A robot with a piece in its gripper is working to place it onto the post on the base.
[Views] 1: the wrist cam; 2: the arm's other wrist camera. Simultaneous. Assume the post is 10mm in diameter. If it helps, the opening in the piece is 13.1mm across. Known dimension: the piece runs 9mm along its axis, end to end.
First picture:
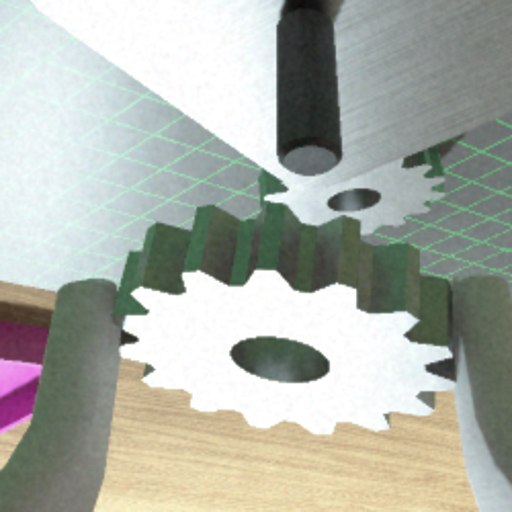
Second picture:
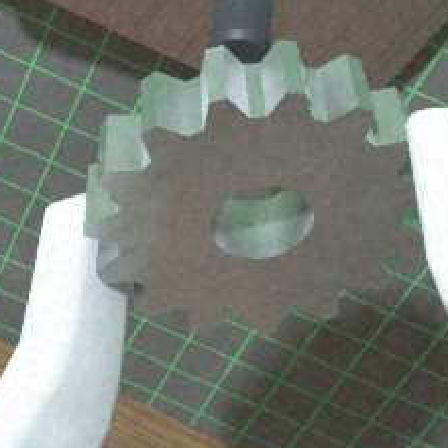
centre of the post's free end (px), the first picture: [310, 161]
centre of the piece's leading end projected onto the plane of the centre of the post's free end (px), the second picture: [260, 53]
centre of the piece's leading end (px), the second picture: [255, 166]
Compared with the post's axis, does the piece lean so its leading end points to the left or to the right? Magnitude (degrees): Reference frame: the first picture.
right, 7.9°
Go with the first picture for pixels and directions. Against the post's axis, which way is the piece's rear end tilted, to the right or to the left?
left
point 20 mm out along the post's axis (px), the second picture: [230, 169]
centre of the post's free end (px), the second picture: [238, 57]
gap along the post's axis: 20.3 mm
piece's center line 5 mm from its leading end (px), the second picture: [259, 199]
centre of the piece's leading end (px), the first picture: [288, 294]
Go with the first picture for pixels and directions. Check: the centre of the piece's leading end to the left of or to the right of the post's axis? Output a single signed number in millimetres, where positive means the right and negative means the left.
-3.6
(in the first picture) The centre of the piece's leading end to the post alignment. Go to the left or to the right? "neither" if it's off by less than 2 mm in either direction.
right
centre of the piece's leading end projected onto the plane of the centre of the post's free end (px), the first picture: [286, 160]
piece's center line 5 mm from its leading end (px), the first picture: [283, 332]
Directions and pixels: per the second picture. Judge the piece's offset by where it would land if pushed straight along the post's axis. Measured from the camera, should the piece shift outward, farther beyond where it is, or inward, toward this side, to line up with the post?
Outward
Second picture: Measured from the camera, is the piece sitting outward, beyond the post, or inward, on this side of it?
Inward
